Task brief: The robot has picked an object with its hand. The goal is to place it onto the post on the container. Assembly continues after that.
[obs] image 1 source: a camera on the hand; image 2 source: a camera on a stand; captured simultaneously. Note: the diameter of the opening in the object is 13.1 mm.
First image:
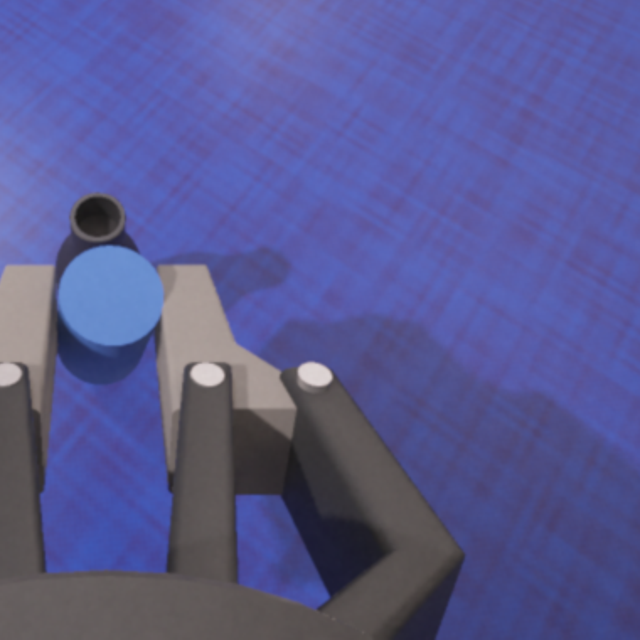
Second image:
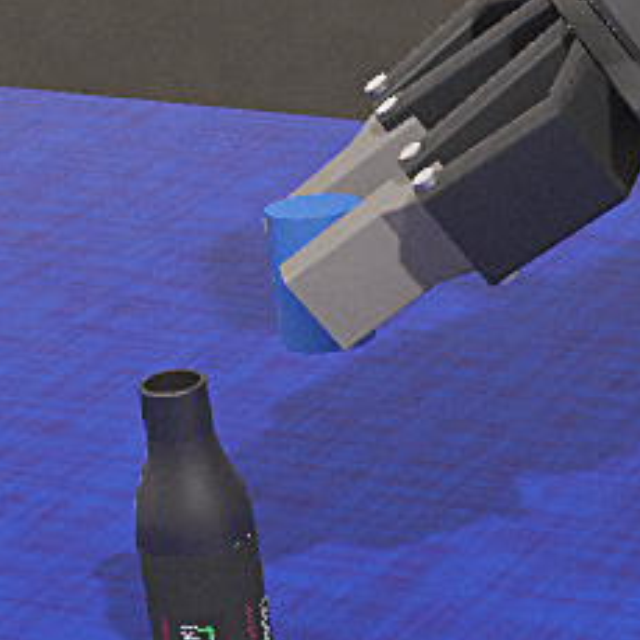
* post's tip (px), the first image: x=97, y=216
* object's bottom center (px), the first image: x=100, y=340
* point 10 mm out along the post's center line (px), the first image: x=97, y=194
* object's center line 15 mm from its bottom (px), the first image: x=106, y=315
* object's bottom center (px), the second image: x=329, y=339
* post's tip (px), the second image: x=171, y=381
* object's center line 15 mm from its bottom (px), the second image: x=319, y=261
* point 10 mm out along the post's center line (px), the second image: x=163, y=331
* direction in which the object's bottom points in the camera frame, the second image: [0.05, 0.93, 0.37]
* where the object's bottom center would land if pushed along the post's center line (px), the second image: x=331, y=356
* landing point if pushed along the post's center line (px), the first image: x=100, y=346
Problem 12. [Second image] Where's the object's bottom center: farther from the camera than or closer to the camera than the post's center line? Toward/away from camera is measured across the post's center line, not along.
farther
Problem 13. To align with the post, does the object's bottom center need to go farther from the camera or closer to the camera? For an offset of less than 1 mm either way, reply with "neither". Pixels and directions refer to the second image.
closer
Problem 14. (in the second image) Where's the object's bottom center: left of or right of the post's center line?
right
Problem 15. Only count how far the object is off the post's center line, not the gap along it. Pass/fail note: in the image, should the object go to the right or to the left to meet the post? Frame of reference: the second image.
To the left
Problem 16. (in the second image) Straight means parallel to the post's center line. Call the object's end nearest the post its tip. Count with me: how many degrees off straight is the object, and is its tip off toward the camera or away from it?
5 degrees, toward the camera.
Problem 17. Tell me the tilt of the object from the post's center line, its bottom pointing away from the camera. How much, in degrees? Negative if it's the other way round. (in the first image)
1
